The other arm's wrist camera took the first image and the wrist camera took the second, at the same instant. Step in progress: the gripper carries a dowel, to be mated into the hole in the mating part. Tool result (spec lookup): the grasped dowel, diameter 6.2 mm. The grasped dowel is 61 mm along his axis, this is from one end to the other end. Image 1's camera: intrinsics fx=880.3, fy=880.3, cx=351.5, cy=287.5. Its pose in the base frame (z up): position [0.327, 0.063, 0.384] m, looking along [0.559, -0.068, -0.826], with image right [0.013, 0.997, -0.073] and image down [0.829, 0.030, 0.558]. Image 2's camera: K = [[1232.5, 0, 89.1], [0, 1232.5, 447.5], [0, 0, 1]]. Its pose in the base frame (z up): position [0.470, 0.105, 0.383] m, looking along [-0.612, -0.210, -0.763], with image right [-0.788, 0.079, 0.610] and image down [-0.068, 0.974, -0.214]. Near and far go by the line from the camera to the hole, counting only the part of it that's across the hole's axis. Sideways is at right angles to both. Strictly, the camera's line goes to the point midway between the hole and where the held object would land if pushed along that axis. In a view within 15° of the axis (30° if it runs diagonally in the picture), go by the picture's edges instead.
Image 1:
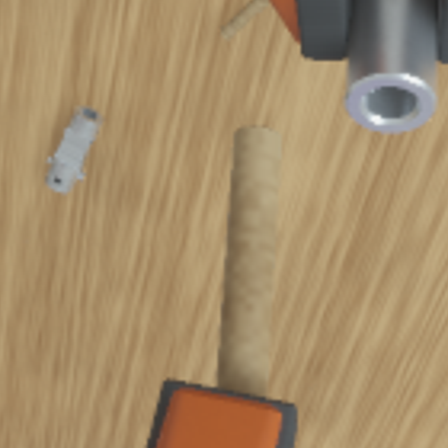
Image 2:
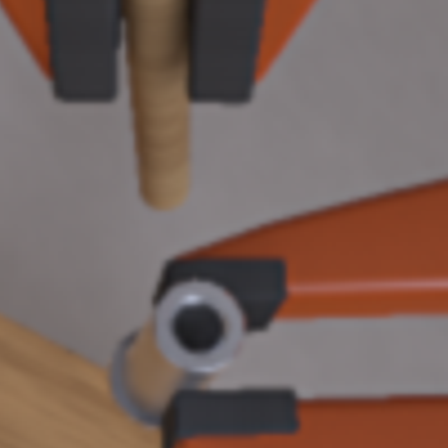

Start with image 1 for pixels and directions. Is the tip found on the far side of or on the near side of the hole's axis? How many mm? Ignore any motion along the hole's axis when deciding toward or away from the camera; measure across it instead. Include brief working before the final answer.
Image 1: tip at (258, 134), hole at (390, 106)
Image 2: tip at (164, 188), hole at (199, 325)
Let g be the gap along the axis, d the offset away from image 1's camera, and s the offset to the right in image 1
s ≈ -16.4 mm
In image 1 it looks 4.0 mm out along the axis: 0.78 g + 0.62 d + 0.06 s = 4.0
In image 2 it looks -13.6 mm across the axis (right is positive): -0.83 d + 0.56 s = -13.6
Solving: g = 2.2 mm, d = 5.3 mm
Final answer: 5.3 mm to the far side
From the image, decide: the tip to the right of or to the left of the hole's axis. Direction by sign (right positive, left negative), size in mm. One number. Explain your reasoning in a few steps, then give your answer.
Tip at (258, 134), hole at (390, 106)
Gap along the axis ≈ 2.1 mm
Pushed straight in, it lands at (259, 121)
Its miss has a component of 129.2 px left
Scale that way ≈ 7.87 px/mm
Offset = 129.2 / 7.87 = 16.4 mm
Final answer: -16.4
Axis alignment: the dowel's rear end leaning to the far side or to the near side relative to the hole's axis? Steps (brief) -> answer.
If it were straight, the dowel would be seen about 54° from end-on
It's seen about 67° from end-on
Its rear end leans 67 - 54 = 13° to the far side, so its tip points to the near side
Final answer: far side
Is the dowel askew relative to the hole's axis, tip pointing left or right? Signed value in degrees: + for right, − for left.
-2
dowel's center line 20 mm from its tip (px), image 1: (248, 285)
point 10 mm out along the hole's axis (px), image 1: (387, 173)
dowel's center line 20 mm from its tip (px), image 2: (160, 113)
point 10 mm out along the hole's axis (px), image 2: (220, 298)
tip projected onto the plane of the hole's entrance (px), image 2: (160, 195)
